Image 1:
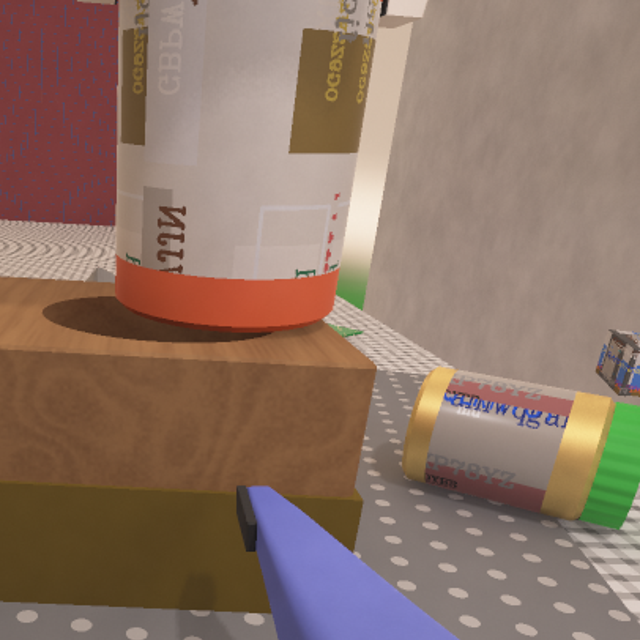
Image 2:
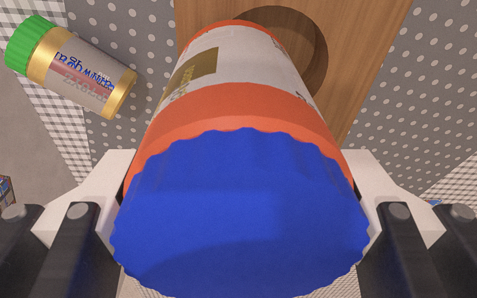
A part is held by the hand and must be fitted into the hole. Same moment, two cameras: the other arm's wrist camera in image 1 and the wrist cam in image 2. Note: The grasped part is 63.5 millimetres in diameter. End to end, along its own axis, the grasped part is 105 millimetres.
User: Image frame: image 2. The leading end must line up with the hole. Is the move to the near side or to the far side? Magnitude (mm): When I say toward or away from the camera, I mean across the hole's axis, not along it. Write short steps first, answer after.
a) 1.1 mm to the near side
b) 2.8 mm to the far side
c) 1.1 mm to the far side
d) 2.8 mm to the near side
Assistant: Image 2: leading end at [234, 80], hole at [267, 71]
Image 1: leading end at [222, 303], hole at [160, 316]
Let g be the gap along the axis, d the offset away from image 2's camera, and s the offset to the right in image 2
s ≈ -18.9 mm
In image 2 it looks 0.4 mm out along the axis: 0.45 g + 0.88 d + 0.12 s = 0.4
In image 1 it looks 4.7 mm out along the axis: 0.98 g + 0.18 d - 0.04 s = 4.7
Solving: g = 3.8 mm, d = 1.1 mm
So: a

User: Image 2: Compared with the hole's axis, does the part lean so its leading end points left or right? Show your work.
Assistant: Leading end at [234, 80]
50 mm back along its center line: [236, 130]
If it were straight, that would be at [233, 137]
The difference has a component of 4.2 px right
At about 2.39 px/mm, that's 4.2 / 2.39 = 1.8 mm
Its back end leans asin(1.8 / 50) = 2° that way, so its leading end points left
So: Left

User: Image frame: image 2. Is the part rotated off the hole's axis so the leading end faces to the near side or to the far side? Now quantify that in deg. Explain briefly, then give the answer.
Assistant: If it were straight, the part would be seen about 28° from end-on
It's seen about 23° from end-on
Its back end leans 28 - 23 = 5° to the near side, so its leading end points to the far side
So: 5° to the far side

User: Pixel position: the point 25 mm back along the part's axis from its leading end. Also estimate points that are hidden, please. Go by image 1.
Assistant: [230, 214]

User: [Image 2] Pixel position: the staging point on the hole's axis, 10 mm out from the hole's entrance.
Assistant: [268, 80]

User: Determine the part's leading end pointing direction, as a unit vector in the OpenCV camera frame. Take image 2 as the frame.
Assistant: [-0.03, -0.63, 0.78]

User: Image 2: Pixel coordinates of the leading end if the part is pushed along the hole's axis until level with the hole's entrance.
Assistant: [234, 76]

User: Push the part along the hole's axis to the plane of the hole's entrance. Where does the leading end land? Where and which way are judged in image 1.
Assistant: [221, 316]

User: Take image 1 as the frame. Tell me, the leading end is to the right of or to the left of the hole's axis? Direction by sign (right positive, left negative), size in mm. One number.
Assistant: 18.0

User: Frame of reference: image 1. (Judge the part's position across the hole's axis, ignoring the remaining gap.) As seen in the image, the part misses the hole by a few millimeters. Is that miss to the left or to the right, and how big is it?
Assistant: To the right, 18.0 mm

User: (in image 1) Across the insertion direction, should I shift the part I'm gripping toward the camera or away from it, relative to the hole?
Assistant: I should shift it toward the camera.

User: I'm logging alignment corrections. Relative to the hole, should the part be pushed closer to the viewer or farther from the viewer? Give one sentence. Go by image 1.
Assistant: It should be pushed closer to the viewer.
